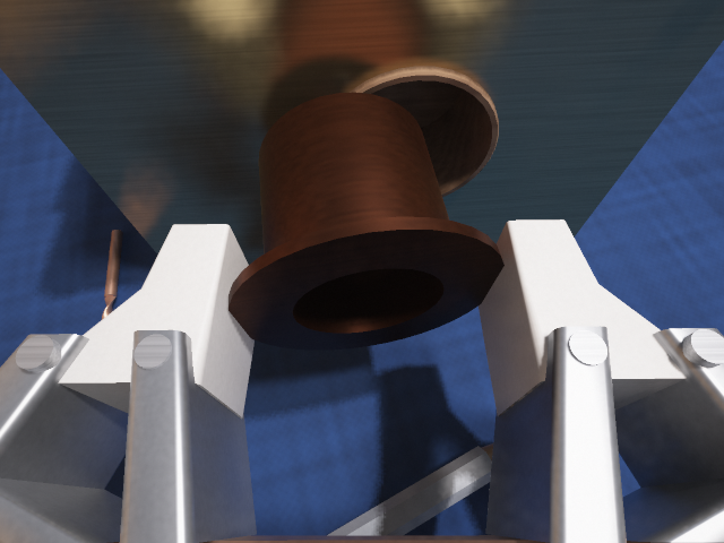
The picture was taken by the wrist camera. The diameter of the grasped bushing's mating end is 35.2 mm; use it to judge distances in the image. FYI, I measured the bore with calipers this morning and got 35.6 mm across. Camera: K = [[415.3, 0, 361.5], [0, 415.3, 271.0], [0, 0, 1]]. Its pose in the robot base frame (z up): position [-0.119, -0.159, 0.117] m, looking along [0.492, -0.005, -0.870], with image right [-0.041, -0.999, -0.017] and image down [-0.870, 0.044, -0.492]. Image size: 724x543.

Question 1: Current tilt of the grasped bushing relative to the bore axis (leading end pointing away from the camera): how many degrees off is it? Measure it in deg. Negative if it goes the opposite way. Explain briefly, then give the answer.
If it were straight, the grasped bushing would be seen about 46° from end-on
It's seen about 48° from end-on
Its tail end leans 48 - 46 = 2° farther from the camera, so its leading end points closer to the camera
=> -2
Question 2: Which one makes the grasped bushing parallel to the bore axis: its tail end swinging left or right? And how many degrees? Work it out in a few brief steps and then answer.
Leading end at (343, 162)
30 mm back along its center line: (365, 287)
If it were straight, that would be at (349, 286)
The difference has a component of 15.2 px right
At about 5.55 px/mm, that's 15.2 / 5.55 = 2.7 mm
Its tail end leans asin(2.7 / 30) = 5° that way, so its leading end points left
=> left, 5°
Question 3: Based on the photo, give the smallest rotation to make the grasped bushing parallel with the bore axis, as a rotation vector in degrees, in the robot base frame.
[0, 2, -5]
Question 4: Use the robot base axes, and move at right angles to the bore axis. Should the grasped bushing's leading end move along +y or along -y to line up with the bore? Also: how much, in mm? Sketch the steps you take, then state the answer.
Move right ≈ 14.6 mm, along [0.02, -1.00, 0.09]
Move farther from the camera ≈ 2.5 mm, along [0.00, -0.09, -1.00]
y: 14.6 × -1.0 + 2.5 × -0.09 = -14.8 mm
=> -y, 14.8 mm
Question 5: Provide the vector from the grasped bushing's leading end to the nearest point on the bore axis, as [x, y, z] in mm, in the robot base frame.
[0.3, -14.7, -1.1]
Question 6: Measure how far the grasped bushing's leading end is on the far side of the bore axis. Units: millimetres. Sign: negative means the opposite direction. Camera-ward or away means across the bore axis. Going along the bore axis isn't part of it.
-2.5
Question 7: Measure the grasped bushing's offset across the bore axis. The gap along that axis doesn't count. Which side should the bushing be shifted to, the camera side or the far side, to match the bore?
The far side, 2.5 mm.
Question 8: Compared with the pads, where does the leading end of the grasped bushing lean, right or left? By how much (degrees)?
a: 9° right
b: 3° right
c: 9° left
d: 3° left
c
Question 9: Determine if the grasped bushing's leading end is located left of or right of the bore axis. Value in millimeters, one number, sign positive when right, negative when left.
-14.6
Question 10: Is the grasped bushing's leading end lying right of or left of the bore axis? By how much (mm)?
left, 14.6 mm
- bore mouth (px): (409, 152)
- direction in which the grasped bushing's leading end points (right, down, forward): [-0.16, -0.87, 0.46]
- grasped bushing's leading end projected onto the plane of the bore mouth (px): (342, 152)
